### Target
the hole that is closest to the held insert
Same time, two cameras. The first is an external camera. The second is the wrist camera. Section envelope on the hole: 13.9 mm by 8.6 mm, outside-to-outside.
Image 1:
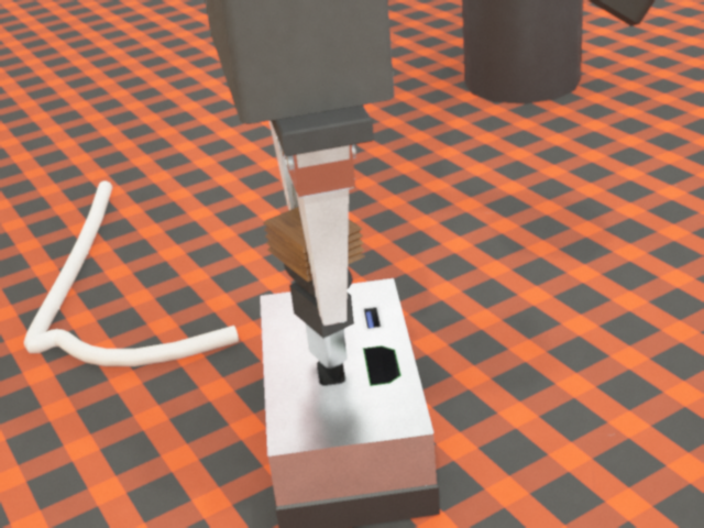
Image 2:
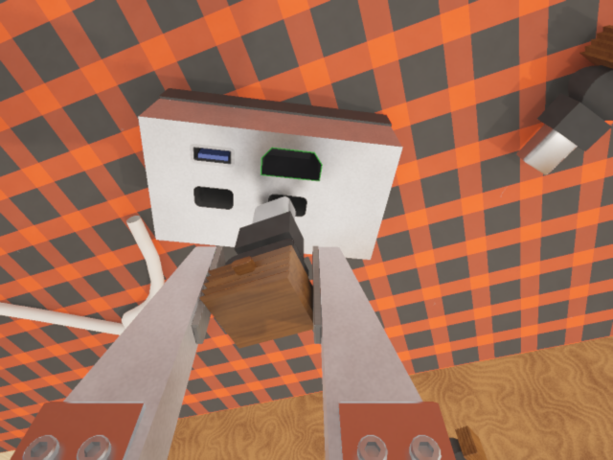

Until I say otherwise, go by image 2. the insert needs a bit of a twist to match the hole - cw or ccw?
cw
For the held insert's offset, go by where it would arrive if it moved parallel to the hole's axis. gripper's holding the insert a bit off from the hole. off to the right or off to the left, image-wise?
to the left
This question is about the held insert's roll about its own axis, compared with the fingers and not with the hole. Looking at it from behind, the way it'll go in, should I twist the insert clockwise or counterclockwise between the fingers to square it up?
clockwise
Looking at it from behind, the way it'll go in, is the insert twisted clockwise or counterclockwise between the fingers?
counterclockwise
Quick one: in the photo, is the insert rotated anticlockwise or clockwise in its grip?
It's rotated anticlockwise in its grip.
